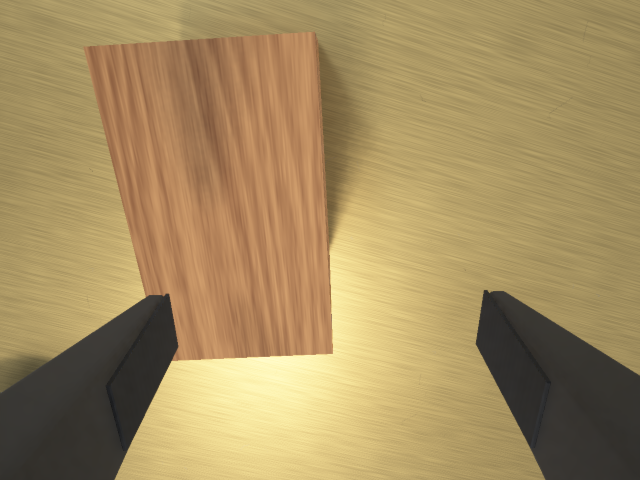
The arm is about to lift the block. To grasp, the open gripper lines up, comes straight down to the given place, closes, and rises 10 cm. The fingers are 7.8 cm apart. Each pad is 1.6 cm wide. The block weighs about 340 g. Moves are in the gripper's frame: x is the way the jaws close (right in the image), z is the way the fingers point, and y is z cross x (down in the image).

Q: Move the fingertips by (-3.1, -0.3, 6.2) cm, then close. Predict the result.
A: It's held firmly, and lifts cleanly.

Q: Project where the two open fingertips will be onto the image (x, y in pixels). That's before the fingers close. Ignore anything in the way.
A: (143, 224) and (345, 221)

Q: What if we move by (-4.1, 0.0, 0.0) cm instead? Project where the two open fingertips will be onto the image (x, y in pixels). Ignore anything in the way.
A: (14, 322) and (316, 319)

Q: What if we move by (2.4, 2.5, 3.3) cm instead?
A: (283, 328) and (508, 326)
